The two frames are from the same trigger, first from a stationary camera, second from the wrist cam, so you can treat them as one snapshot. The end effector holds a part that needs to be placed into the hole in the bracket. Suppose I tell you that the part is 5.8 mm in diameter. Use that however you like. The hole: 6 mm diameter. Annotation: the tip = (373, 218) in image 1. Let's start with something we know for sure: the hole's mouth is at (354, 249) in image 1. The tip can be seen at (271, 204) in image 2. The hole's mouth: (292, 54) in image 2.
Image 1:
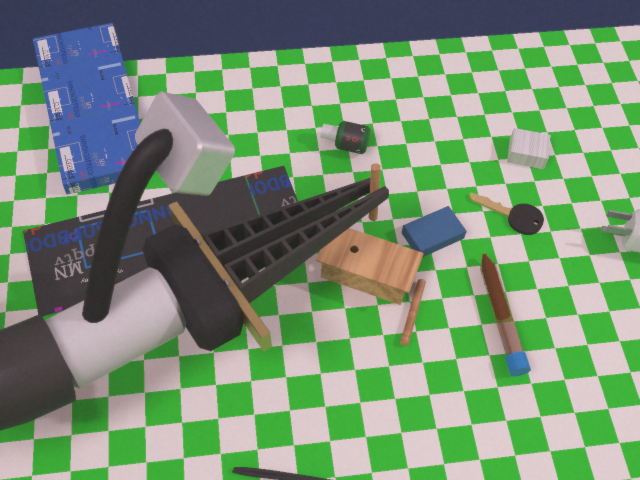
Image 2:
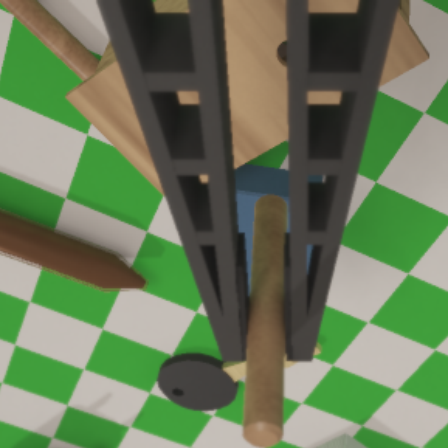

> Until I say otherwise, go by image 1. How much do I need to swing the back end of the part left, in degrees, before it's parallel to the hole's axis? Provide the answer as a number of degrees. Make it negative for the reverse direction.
-4

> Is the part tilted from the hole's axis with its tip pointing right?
Yes

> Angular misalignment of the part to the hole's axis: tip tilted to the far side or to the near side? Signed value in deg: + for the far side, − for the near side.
-4

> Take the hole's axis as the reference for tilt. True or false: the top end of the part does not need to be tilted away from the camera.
True

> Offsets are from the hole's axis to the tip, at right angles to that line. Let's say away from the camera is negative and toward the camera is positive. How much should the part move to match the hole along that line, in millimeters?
+7.3 mm

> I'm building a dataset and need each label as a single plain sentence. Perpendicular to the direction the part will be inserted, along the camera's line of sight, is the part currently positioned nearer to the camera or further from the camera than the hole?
It is positioned further from the camera.
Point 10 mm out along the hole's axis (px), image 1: (355, 241)
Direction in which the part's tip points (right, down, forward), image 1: [0.02, 0.59, 0.80]
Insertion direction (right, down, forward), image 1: [-0.04, 0.53, 0.85]
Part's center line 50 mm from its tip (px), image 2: (262, 435)
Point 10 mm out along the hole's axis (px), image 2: (286, 84)
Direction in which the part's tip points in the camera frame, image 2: [0.00, -0.77, 0.64]
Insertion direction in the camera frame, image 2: [0.10, -0.76, 0.64]
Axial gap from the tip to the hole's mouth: 29.6 mm
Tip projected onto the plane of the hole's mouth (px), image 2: (289, 108)
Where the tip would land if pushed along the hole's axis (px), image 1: (369, 242)

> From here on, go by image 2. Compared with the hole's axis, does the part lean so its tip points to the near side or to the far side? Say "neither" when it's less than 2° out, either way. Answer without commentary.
neither
